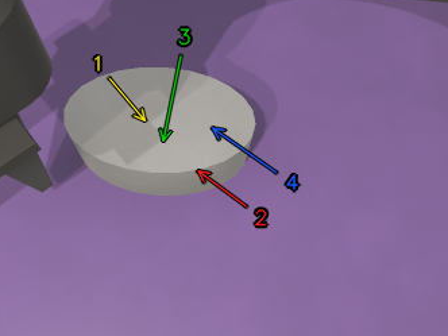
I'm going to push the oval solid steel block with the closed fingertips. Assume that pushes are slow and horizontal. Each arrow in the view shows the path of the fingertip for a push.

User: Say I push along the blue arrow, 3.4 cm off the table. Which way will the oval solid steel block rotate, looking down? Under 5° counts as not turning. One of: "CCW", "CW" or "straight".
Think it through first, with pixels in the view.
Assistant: The push goes from (276, 172) to (213, 128).
In the view, it goes mostly left.
The center of mass is at (161, 132). Projected to the push's height, it's at (159, 121).
The push's line passes above the center of mass.
Pushing left, above the center of mass, turns it counterclockwise.
Answer: CCW
